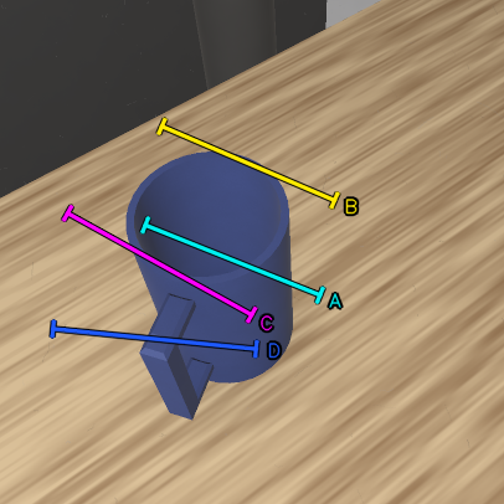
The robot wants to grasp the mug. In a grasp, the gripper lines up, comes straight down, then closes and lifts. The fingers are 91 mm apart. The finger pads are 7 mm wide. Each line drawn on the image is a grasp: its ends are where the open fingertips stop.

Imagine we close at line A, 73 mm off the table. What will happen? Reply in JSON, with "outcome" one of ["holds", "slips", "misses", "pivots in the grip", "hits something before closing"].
{"outcome": "holds"}
